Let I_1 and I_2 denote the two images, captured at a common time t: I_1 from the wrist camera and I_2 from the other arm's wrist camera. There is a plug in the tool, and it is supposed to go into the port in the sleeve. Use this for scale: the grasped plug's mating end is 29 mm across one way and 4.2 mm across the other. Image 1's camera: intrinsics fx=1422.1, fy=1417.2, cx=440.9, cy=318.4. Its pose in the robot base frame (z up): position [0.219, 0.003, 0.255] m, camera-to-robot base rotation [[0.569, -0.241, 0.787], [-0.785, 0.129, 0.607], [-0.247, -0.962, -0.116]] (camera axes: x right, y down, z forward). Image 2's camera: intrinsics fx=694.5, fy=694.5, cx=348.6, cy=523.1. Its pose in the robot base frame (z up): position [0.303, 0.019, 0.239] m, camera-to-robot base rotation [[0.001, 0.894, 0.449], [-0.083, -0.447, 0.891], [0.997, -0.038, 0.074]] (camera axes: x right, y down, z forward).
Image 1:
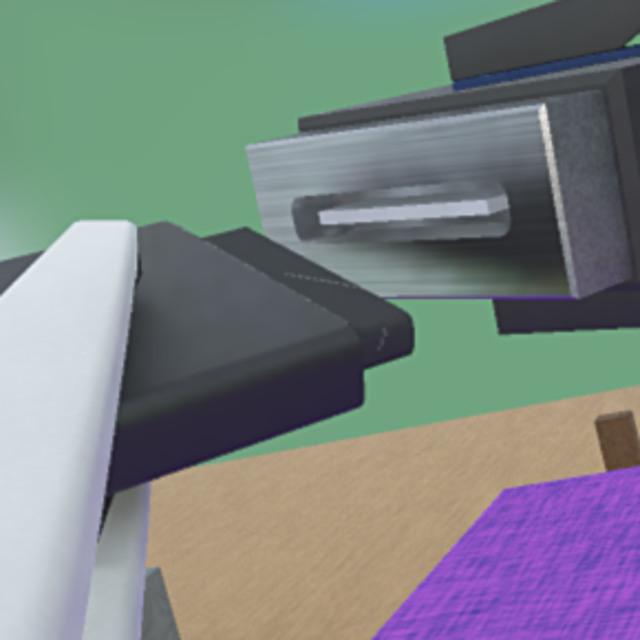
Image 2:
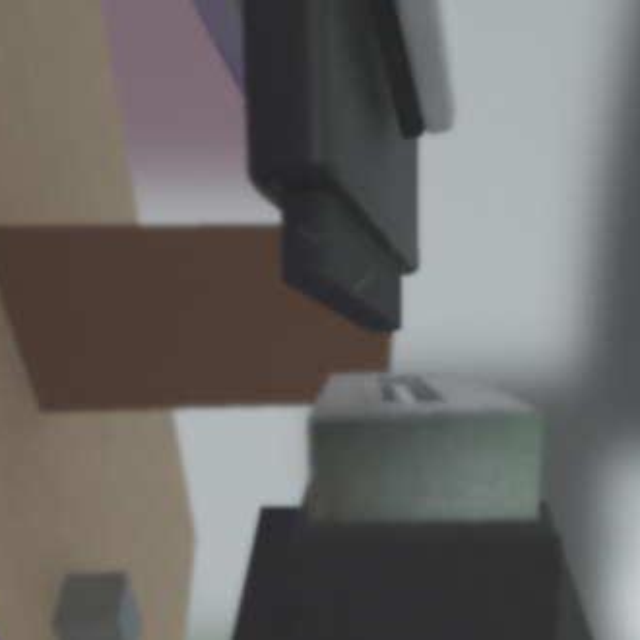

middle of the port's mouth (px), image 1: (392, 215)
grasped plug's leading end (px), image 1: (323, 285)
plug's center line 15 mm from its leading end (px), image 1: (173, 329)
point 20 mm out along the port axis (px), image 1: (215, 267)
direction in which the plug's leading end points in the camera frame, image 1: [0.81, -0.26, 0.53]
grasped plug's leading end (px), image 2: (353, 311)
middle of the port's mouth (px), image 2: (404, 386)
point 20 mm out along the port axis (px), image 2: (405, 158)
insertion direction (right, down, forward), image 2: [0.02, 0.96, 0.27]
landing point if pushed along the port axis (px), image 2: (354, 384)
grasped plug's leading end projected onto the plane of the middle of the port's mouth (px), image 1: (381, 266)

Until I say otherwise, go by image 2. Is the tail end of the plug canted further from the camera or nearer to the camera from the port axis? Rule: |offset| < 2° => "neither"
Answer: further

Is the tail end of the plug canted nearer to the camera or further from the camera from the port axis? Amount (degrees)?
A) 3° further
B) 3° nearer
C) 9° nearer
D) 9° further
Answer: D

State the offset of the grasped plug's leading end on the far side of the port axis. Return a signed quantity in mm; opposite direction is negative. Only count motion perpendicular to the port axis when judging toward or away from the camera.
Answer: 2.8

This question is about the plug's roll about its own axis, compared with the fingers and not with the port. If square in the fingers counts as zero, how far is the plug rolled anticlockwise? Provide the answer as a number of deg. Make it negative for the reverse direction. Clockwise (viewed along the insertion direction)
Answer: 3

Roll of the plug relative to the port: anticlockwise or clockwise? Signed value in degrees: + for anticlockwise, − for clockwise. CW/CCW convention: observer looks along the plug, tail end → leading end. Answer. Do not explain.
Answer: -16

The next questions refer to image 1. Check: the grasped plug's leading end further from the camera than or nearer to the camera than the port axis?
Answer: further
